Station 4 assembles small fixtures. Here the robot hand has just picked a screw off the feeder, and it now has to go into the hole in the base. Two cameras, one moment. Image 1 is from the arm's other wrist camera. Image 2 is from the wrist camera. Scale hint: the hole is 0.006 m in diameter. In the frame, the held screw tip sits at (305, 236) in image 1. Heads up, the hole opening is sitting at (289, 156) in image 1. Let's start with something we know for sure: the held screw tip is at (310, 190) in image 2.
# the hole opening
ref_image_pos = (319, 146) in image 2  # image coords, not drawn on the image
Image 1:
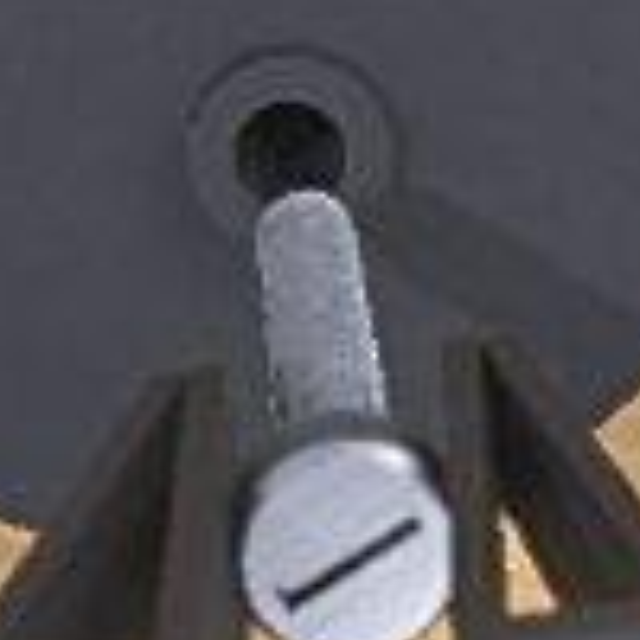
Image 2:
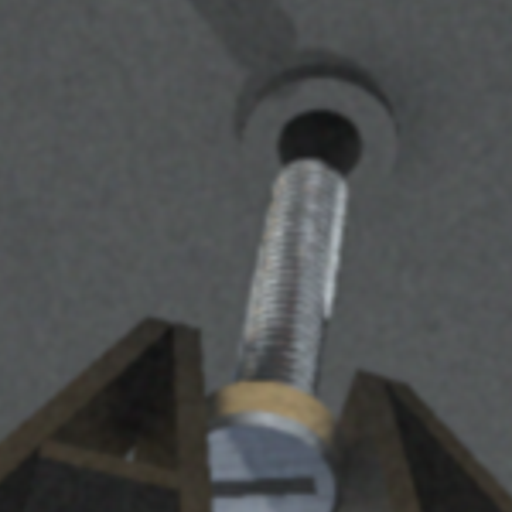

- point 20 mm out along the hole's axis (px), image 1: (270, 325)
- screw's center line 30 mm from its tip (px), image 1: (345, 531)
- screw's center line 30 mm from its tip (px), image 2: (261, 461)
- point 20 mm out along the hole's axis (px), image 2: (321, 309)
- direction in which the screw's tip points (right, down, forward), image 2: [0.10, -0.57, 0.82]
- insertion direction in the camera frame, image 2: [0.01, -0.59, 0.81]
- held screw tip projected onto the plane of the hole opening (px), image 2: (310, 130)
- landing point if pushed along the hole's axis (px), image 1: (311, 172)
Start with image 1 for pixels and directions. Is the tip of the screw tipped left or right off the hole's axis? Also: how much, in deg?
left, 5°
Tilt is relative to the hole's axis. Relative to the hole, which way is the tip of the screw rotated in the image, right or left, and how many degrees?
Left, 5 degrees
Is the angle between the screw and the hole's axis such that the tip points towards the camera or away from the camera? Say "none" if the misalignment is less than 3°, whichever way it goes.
none
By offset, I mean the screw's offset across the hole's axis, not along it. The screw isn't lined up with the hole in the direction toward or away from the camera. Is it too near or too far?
Too far
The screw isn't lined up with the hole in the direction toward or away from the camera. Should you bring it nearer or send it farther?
Nearer
